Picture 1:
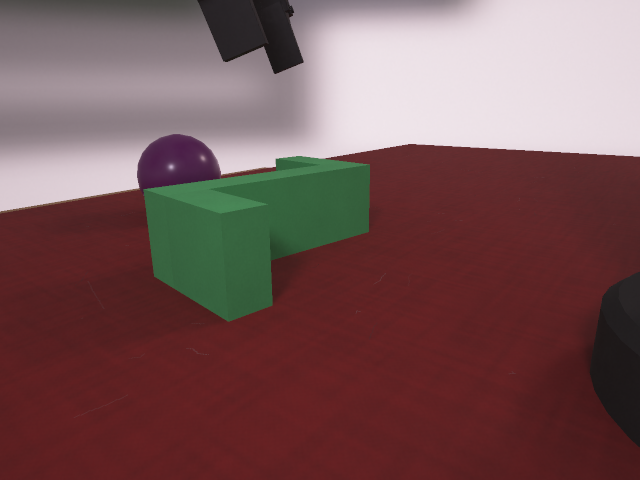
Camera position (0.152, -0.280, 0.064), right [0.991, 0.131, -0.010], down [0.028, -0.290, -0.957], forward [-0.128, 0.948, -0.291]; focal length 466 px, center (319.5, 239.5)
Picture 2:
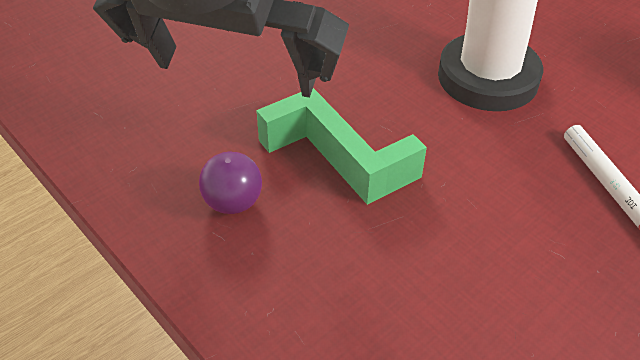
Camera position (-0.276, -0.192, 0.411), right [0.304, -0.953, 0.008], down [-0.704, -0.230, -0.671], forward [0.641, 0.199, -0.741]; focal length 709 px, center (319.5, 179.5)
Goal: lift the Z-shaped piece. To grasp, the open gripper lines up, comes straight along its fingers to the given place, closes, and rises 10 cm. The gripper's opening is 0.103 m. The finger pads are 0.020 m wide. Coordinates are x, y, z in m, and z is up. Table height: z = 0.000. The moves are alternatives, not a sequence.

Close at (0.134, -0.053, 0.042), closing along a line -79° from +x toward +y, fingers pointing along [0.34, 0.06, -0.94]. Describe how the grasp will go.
The fingers miss it, and close on air.

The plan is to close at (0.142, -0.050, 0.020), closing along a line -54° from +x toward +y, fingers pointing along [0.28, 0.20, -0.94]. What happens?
It's held firmly, and lifts cleanly.

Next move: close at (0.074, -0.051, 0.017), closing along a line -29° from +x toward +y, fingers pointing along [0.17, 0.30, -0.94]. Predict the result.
A finger hits the ball on the way in.

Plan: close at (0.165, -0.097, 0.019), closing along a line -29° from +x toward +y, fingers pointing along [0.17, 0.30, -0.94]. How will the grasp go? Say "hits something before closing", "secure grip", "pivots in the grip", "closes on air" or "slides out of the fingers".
hits something before closing

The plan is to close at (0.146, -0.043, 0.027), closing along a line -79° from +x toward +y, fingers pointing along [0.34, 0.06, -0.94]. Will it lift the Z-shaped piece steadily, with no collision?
No

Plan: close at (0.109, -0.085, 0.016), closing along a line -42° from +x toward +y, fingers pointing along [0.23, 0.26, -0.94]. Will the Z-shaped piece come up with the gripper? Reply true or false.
true

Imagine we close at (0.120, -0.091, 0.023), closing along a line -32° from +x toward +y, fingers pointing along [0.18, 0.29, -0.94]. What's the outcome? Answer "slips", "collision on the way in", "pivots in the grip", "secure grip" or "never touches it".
secure grip

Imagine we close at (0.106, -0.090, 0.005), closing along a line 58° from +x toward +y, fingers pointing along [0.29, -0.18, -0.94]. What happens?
A finger hits the Z-shaped piece on the way in.

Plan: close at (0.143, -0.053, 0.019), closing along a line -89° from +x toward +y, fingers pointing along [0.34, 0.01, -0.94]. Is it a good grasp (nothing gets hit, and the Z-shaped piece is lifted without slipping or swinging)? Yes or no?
No

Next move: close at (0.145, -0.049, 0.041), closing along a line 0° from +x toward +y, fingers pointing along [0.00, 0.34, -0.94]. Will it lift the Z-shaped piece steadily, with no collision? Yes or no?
No
